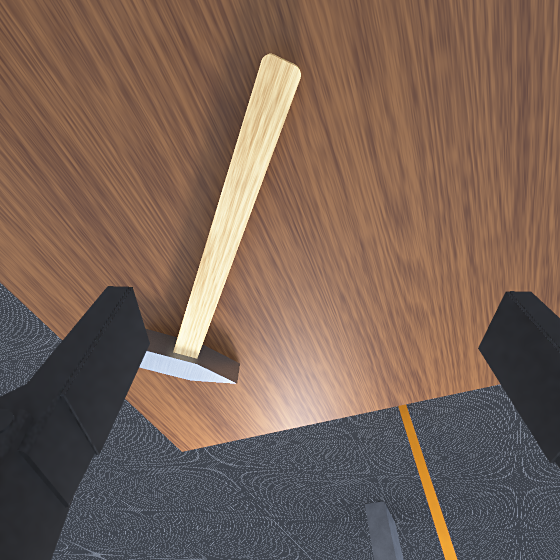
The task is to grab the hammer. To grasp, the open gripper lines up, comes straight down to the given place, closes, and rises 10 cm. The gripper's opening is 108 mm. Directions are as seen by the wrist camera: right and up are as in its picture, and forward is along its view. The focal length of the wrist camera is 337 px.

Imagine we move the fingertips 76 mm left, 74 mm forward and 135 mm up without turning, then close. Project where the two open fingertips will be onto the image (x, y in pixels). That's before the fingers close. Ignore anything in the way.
(56, 47) and (259, 48)

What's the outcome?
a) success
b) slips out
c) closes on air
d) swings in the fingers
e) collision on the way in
e

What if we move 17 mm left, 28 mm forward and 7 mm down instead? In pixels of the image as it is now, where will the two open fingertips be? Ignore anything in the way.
(128, 325) and (403, 329)

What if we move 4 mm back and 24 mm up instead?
(137, 237) and (498, 241)

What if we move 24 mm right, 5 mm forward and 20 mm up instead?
(220, 253) and (553, 257)

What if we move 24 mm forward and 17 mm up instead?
(168, 266) and (450, 269)

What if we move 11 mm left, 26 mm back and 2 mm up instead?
(50, 319) and (512, 325)
